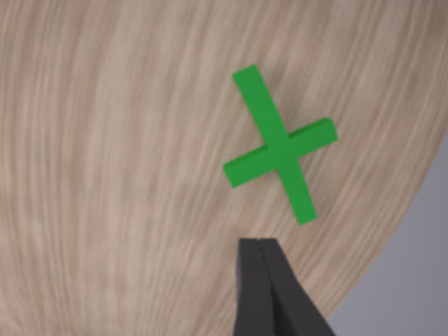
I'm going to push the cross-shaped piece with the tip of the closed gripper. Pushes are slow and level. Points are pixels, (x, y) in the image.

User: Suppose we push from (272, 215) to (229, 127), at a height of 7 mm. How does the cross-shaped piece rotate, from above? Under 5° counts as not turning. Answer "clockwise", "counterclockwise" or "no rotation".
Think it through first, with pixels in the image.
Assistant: In the image, it goes mostly up.
The center of mass is at (281, 151).
The push's line passes left of the center of mass.
Pushing up, left of the center of mass, turns it clockwise.
Answer: clockwise
